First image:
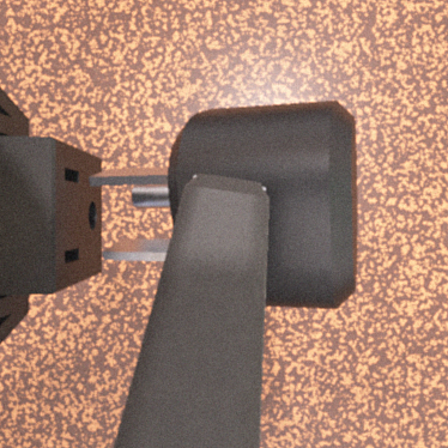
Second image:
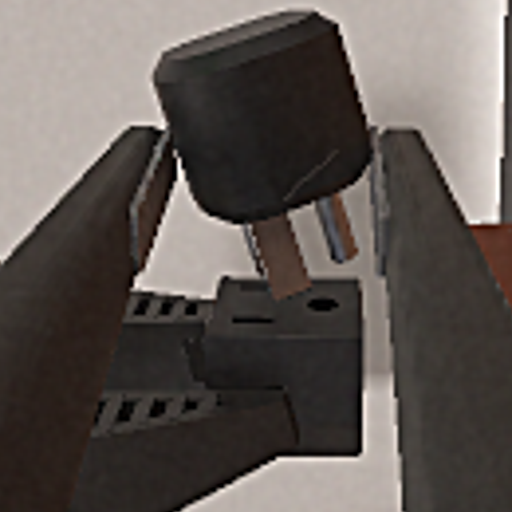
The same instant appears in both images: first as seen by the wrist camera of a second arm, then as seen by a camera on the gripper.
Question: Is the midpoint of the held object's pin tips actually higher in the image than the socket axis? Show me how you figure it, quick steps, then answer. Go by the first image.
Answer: Leading end at x=120, y=205, socket at x=82, y=215
Gap along the axis ≈ 5.3 mm
Pushed straight in, it lands at x=89, y=205
Its miss has a component of 10.2 px toward the top of the picture
Scale that way ≈ 5.74 px/mm
Offset = 10.2 / 5.74 = 1.8 mm
Answer: Yes

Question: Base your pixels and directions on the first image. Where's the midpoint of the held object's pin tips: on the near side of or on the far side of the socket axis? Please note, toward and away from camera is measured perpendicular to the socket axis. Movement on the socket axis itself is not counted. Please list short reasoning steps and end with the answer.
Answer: The first image: leading end at x=120, y=205, socket at x=82, y=215
The second image: leading end at x=312, y=270, socket at x=287, y=304
Let g be the gap along the axis, d the offset away from the first image's camera, and s the offset downward in the first image
s ≈ -1.8 mm
In the first image it looks 6.4 mm out along the axis: 0.95 g + 0.3 d = 6.4
In the second image it looks 4.3 mm across the axis (right is positive): 1.0 d - 0.04 s = 4.3
Solving: g = 5.4 mm, d = 4.2 mm
Answer: Far side

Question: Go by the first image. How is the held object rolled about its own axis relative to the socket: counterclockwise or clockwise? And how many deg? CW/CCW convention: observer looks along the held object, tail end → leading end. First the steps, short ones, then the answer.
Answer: Across its leading end, its midline runs from x=113, y=166 to x=126, y=242
Matched to the socket, that would run from x=119, y=165 to x=120, y=245
So it's rolled about 17° counterclockwise
Answer: Counterclockwise, 17°

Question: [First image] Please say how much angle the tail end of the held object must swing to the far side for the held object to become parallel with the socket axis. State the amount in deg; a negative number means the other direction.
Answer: 17
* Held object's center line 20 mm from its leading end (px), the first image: x=226, y=204
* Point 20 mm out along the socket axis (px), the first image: x=200, y=215
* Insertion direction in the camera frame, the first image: [-1.00, 0.00, -0.04]
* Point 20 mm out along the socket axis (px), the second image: x=286, y=190
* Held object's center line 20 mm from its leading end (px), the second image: x=276, y=159
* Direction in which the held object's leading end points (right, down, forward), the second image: [0.29, 0.94, 0.20]
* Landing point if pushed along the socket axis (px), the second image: x=312, y=299

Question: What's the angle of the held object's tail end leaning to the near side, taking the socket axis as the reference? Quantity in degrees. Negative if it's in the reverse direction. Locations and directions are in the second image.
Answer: -1

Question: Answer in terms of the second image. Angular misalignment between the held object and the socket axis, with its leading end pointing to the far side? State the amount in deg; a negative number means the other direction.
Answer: -1
